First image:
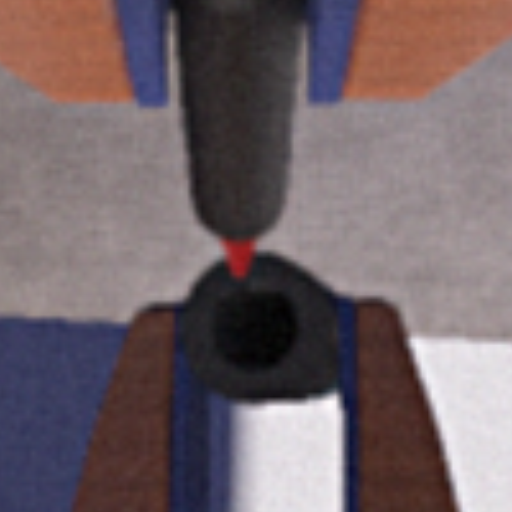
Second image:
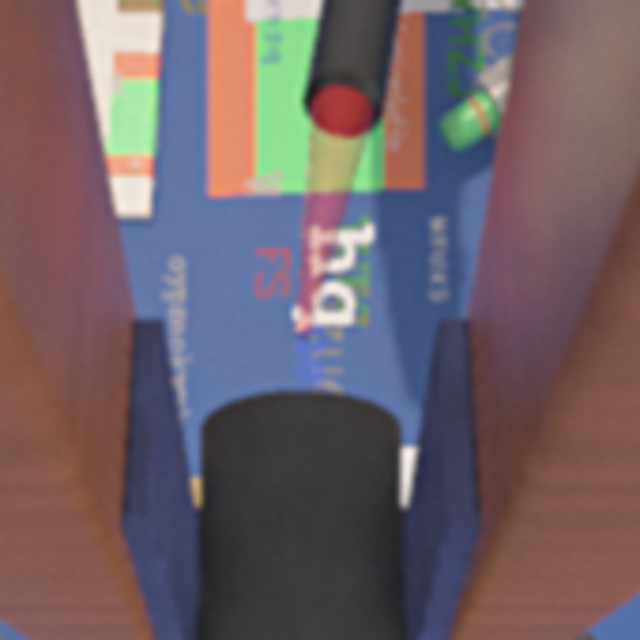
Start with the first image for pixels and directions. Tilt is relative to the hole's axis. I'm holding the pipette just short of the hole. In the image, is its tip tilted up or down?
Down
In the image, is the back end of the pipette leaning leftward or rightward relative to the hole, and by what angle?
Rightward, 8°
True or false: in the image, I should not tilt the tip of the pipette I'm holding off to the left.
True
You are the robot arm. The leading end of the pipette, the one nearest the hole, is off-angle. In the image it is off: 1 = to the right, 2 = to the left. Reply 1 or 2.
2
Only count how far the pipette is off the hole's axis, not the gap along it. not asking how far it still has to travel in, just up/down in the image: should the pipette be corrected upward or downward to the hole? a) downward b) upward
a
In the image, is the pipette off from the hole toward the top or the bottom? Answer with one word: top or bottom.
top
